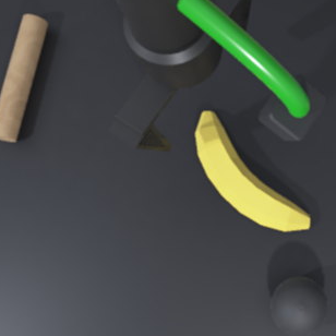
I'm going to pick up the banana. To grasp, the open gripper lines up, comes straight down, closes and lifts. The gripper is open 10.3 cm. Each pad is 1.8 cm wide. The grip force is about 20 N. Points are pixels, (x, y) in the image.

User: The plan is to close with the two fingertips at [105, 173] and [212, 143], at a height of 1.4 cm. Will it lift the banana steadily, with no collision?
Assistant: No.
